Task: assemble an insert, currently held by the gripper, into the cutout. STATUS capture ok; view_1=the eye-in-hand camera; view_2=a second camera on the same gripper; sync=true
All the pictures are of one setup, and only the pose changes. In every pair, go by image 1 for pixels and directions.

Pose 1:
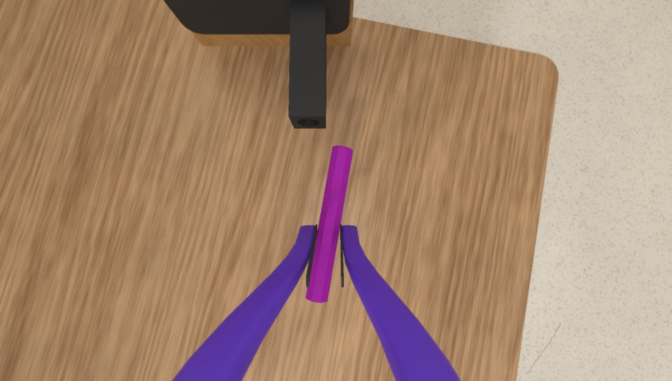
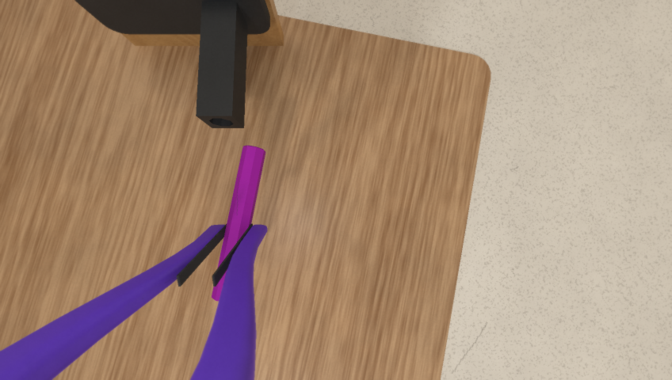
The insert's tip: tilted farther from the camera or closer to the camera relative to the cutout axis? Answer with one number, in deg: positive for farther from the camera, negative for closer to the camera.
-0.8
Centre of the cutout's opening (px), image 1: (308, 122)

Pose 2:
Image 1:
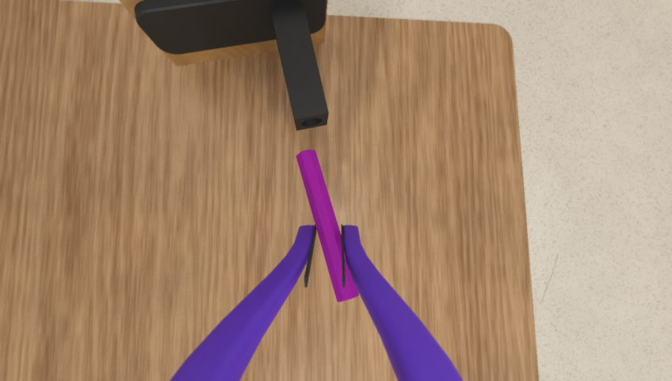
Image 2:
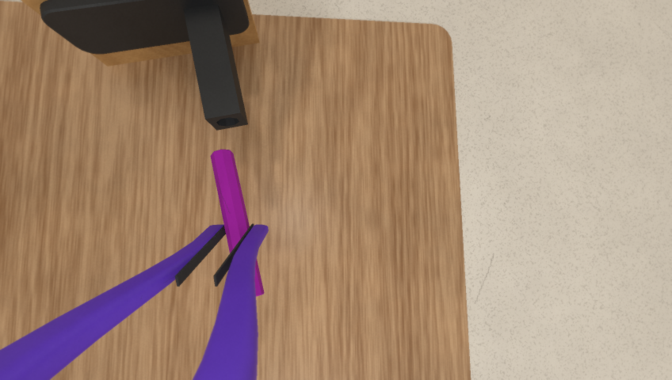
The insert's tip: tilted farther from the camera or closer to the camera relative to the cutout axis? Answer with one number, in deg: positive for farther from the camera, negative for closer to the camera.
+10.3
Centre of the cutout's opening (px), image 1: (311, 122)

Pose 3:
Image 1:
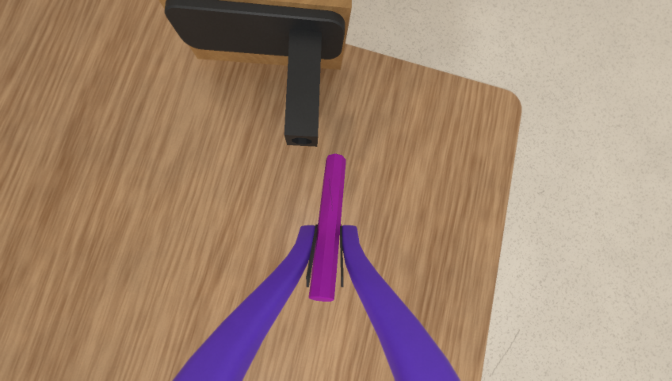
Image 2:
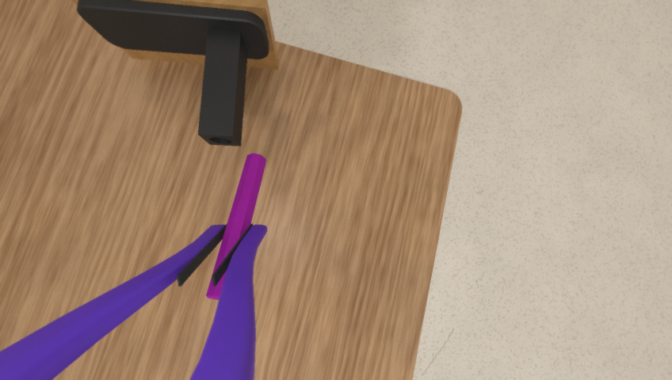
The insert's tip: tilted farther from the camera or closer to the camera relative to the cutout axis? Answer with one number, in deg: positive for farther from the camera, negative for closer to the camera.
+20.7
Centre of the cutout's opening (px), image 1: (301, 141)

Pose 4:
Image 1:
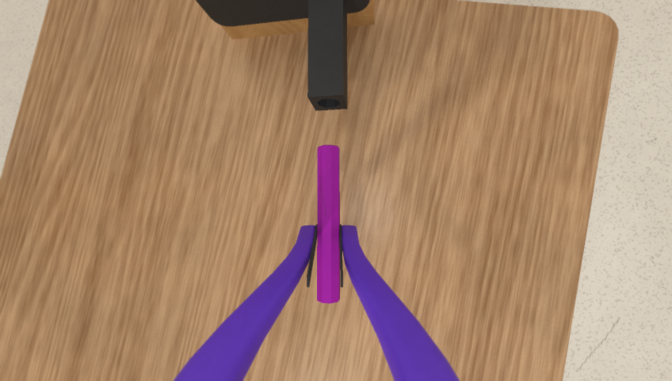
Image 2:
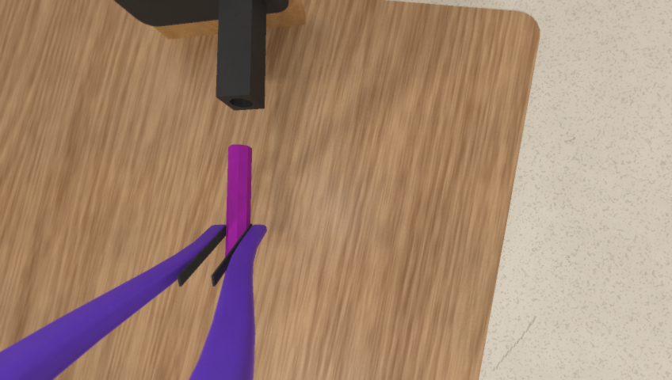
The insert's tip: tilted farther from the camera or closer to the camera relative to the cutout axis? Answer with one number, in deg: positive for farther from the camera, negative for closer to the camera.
-0.3
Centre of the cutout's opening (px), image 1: (328, 103)

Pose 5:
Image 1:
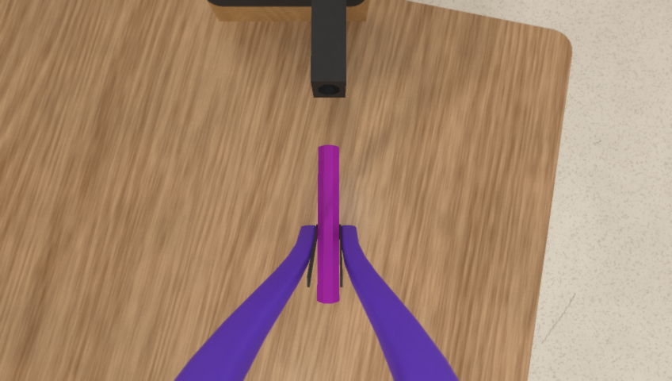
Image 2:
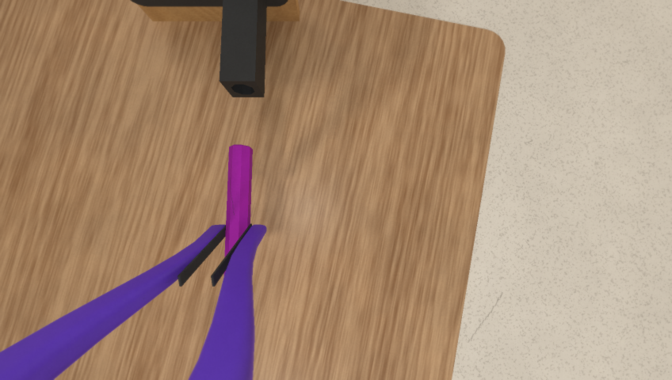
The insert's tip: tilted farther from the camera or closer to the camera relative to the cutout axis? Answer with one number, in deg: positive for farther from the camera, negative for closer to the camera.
0.0
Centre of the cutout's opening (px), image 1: (329, 89)

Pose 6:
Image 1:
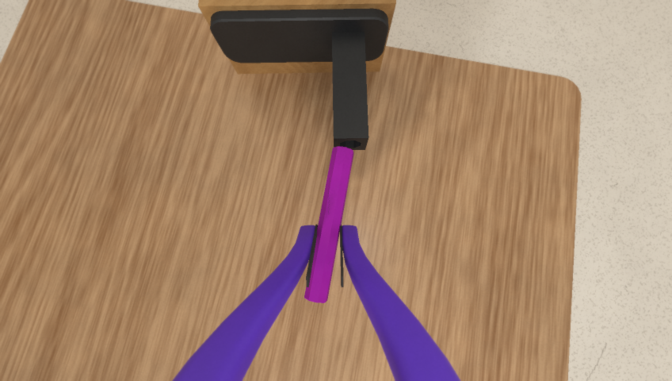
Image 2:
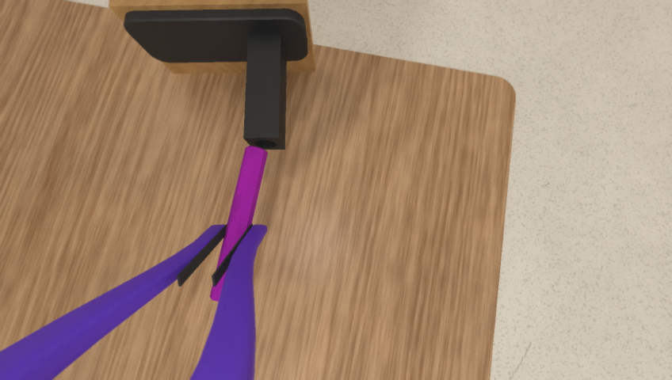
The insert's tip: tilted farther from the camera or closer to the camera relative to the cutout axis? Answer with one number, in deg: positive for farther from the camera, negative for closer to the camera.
-1.1
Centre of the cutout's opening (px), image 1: (350, 144)
